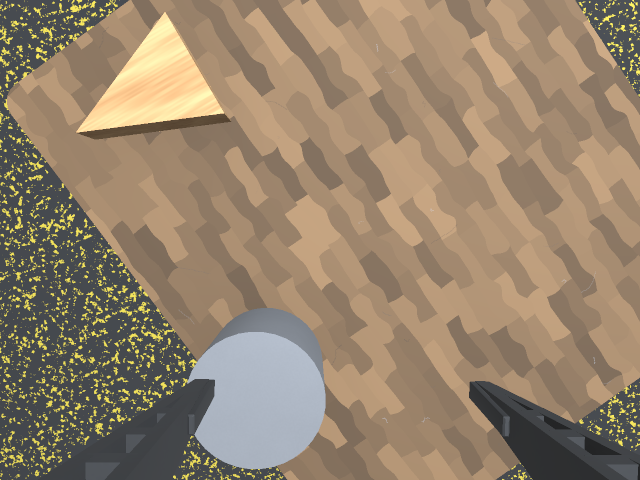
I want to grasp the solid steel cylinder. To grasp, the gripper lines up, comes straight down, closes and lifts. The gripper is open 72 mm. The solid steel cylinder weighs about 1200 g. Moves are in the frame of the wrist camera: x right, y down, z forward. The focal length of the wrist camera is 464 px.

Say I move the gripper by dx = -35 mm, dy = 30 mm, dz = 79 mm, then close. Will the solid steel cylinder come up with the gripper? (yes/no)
yes

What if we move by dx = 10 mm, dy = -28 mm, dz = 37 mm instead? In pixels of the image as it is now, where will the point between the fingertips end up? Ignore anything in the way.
(364, 278)

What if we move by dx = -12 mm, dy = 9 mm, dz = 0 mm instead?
(298, 421)

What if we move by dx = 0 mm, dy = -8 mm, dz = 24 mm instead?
(339, 342)

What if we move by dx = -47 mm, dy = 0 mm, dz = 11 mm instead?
(187, 376)

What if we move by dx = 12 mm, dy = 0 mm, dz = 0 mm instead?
(386, 388)

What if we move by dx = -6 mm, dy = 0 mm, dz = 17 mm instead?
(320, 371)

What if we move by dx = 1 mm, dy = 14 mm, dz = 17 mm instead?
(344, 414)

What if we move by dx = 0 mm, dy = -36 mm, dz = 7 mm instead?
(341, 261)
